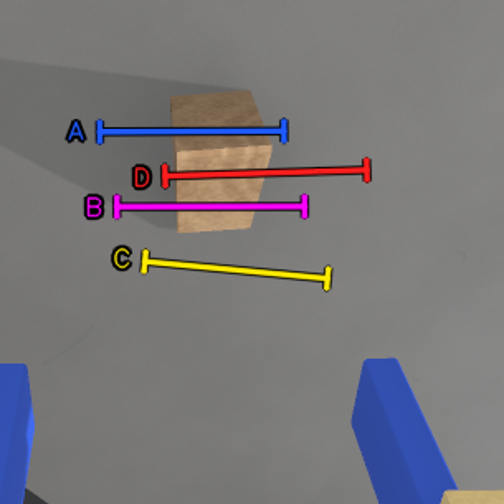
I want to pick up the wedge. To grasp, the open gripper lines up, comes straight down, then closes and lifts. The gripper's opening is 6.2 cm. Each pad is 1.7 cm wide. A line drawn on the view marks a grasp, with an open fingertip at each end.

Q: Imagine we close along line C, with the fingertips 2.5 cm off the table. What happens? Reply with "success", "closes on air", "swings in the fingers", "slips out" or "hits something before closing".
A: closes on air
